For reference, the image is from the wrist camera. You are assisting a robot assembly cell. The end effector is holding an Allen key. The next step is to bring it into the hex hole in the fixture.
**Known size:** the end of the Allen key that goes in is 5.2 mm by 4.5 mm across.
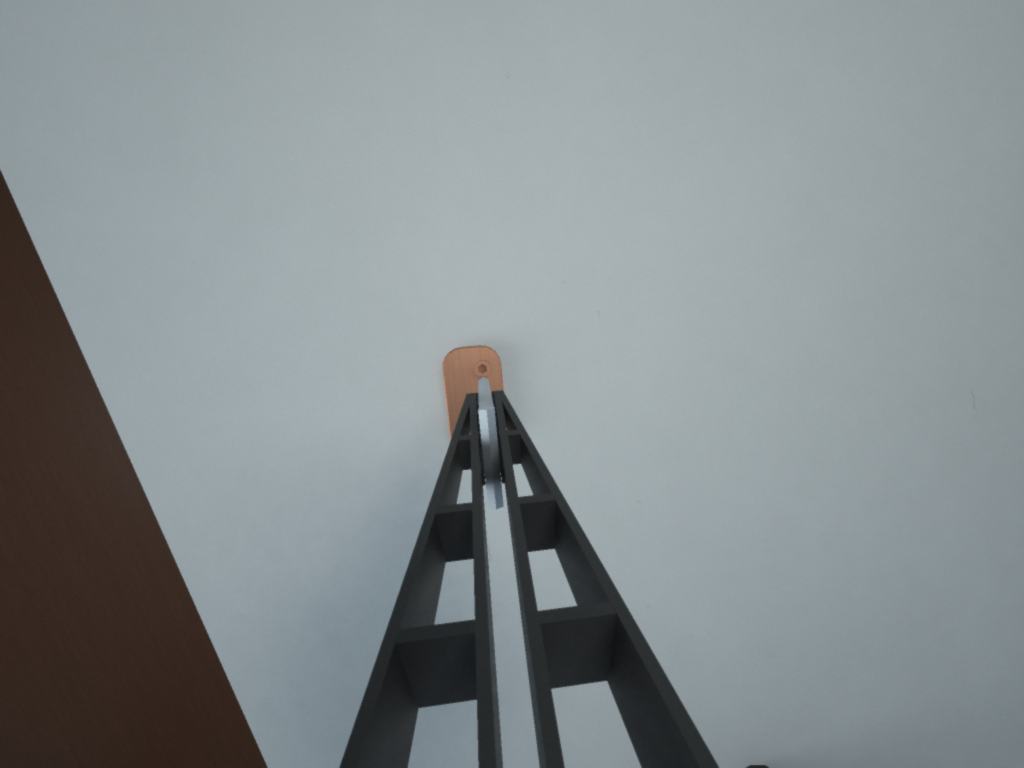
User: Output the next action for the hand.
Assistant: It's lined up and straight, so guide it straight in.
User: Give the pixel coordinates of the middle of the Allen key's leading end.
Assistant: (483, 382)
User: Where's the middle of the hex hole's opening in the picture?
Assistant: (482, 368)
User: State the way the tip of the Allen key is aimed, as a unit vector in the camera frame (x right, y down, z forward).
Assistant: [-0.08, -0.13, 0.99]
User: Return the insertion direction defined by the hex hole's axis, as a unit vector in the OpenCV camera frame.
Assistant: [-0.08, -0.13, 0.99]
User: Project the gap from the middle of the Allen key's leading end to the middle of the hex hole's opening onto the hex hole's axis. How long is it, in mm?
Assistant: Can't tell exactly when looking along the axis: about 48 to 75 mm. A look from the side would settle it.
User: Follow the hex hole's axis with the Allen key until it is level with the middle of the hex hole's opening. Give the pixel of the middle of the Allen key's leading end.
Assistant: (482, 368)
